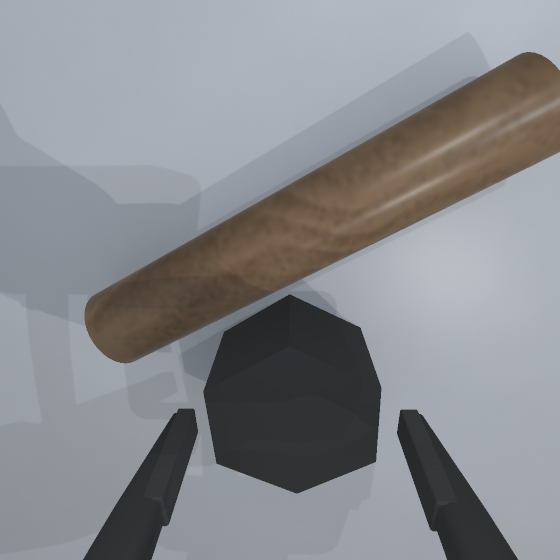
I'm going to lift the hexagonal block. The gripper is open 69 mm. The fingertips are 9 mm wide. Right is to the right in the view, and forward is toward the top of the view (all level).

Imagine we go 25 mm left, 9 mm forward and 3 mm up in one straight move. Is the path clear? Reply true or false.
false
